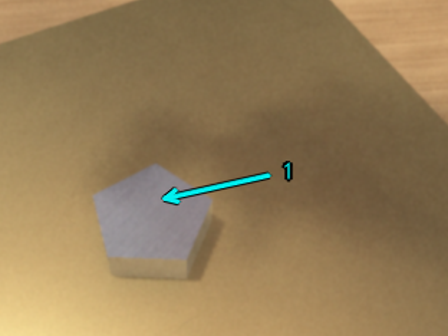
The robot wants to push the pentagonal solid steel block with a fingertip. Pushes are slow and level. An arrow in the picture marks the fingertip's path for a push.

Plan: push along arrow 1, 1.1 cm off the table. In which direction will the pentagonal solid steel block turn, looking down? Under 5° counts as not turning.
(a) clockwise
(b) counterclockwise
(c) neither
b

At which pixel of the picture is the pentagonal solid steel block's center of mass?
[152, 224]

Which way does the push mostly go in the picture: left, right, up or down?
left
